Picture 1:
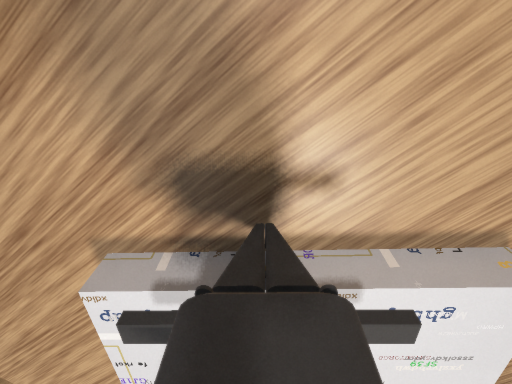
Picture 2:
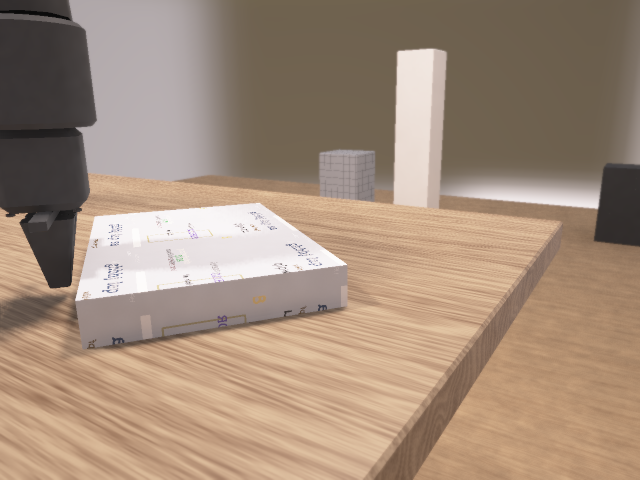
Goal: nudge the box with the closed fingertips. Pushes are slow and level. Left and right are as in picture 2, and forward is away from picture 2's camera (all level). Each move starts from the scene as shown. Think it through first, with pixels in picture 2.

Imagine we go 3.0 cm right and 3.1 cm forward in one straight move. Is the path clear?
Path of the gripper's tip: (61, 286) to (125, 270)
Height above the table: 0.7 cm to 0.7 cm
After 0.9 cm, a finger hits the box at (87, 250).
Answer: No

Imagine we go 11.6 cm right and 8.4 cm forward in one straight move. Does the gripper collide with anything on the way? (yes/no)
Path of the gripper's tip: (61, 286) to (257, 247)
Height above the table: 0.7 cm to 0.7 cm
After 0.9 cm, a finger hits the box at (87, 251).
Answer: yes
